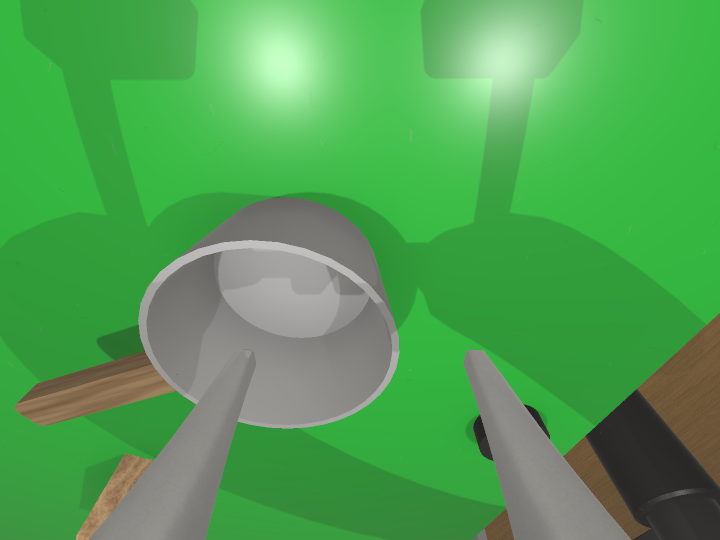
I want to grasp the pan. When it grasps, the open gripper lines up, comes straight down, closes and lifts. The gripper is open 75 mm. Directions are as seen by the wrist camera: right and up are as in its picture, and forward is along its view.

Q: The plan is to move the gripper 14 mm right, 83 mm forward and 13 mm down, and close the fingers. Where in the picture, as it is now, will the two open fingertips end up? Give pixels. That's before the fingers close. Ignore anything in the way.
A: [320, 343] and [444, 343]

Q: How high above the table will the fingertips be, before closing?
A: 38 mm

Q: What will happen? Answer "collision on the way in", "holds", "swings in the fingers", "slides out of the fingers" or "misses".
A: swings in the fingers

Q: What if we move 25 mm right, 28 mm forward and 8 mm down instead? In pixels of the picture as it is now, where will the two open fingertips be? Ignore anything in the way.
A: [332, 359] and [502, 359]

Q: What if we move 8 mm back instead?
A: [247, 363] and [472, 363]

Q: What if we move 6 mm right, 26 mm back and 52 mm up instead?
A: [246, 195] and [515, 195]

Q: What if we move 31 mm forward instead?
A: [276, 339] and [443, 339]
